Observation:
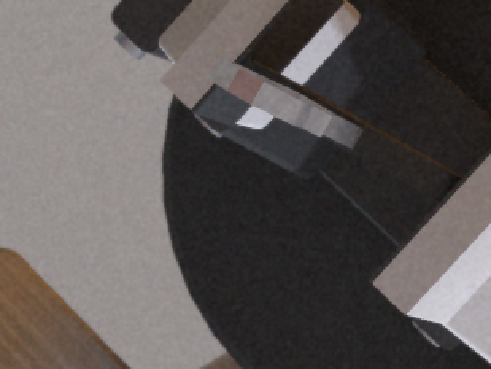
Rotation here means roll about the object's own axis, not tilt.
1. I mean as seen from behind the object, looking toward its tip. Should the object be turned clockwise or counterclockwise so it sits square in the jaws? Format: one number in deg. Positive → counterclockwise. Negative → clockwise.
12.9
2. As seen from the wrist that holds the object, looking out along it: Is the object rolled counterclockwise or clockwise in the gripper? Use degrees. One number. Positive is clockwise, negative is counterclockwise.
12.9
